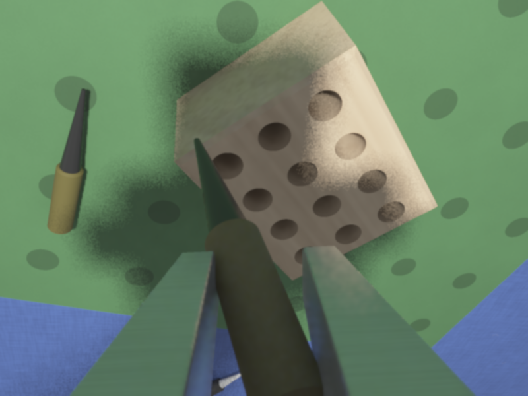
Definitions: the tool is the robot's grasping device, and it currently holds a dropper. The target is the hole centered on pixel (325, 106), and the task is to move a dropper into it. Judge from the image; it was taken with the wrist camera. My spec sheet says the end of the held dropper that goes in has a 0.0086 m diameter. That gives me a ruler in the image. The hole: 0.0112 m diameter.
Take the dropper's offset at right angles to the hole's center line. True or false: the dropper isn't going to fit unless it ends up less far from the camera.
False
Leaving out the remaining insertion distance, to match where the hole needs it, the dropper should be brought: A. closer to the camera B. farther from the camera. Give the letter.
B
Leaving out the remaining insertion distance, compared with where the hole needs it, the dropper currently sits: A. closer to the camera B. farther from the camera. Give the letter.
A
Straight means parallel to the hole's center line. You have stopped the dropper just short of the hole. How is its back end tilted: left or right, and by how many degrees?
Right, 10°
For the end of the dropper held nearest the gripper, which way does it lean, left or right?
right
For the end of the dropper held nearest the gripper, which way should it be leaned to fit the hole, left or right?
left
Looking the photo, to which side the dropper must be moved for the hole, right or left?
Right
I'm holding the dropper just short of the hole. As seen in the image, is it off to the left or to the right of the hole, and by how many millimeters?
To the left, 38.3 mm
